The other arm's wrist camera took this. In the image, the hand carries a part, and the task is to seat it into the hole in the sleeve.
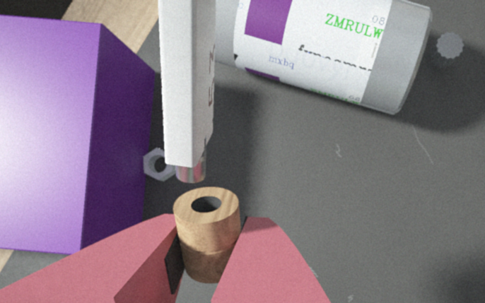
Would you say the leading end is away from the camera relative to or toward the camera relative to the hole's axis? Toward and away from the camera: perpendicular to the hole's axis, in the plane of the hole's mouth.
toward
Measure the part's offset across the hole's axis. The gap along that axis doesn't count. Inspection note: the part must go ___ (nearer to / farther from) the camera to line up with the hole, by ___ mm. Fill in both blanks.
Farther from, 2.0 mm
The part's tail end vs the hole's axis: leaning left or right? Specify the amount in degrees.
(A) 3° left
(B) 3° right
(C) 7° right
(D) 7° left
C
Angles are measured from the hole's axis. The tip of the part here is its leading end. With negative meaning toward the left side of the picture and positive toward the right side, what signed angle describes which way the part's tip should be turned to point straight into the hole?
+7°
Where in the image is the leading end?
(190,175)
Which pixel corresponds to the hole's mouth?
(206,204)
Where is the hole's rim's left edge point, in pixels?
(190,206)
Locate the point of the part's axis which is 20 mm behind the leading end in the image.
(190,104)
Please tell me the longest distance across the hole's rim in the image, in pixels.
31 px
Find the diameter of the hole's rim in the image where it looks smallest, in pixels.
17 px
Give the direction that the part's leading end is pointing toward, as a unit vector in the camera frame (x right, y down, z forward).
[-0.16, 0.80, 0.58]
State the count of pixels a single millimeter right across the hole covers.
3.6
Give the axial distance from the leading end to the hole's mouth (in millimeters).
11.1 mm
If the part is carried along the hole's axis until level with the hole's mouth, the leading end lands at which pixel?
(196,209)
